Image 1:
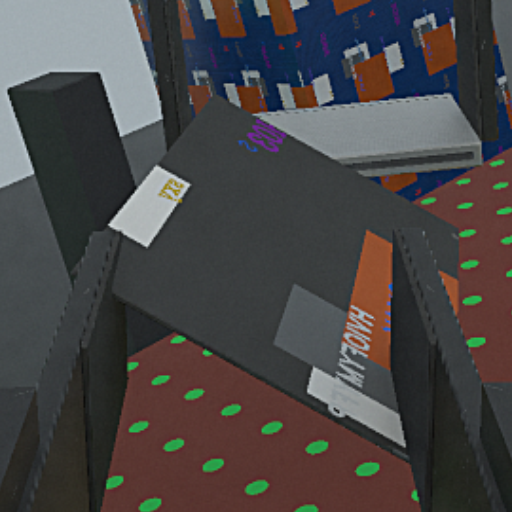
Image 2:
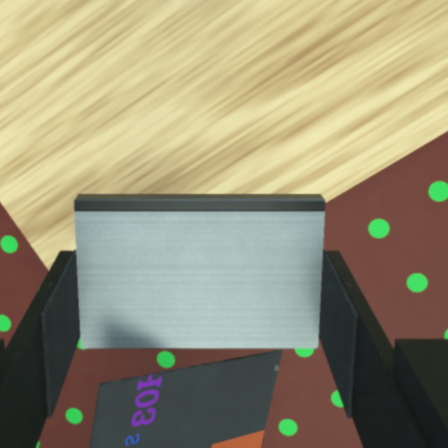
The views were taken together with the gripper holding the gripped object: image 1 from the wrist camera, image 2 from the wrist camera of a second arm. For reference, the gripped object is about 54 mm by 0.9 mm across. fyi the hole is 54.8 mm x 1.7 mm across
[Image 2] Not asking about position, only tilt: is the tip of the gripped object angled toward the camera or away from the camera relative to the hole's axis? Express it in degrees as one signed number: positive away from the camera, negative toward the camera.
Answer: 1
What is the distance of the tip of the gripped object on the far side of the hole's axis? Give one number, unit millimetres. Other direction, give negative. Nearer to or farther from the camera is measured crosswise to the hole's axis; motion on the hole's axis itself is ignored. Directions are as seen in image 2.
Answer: -2.8
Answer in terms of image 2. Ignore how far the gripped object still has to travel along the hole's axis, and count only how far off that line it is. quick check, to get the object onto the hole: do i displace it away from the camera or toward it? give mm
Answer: away from the camera, 2.8 mm
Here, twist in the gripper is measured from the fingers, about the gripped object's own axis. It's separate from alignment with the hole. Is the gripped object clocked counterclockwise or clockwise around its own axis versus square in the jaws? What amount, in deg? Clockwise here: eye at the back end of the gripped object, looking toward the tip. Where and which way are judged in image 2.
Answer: 28 deg clockwise
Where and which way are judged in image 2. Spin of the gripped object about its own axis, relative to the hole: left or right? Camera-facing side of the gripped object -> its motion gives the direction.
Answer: right
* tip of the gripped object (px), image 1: (335, 162)
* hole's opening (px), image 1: (335, 169)
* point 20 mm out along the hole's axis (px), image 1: (342, 204)
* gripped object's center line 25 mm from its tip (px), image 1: (319, 207)
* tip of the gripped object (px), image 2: (199, 365)
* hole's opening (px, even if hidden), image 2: (199, 344)
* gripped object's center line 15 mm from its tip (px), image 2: (189, 417)
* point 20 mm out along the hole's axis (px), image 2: (199, 414)
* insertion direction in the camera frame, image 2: [0.00, -0.97, -0.25]
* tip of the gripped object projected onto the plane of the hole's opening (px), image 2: (199, 349)
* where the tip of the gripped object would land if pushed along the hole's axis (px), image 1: (333, 155)
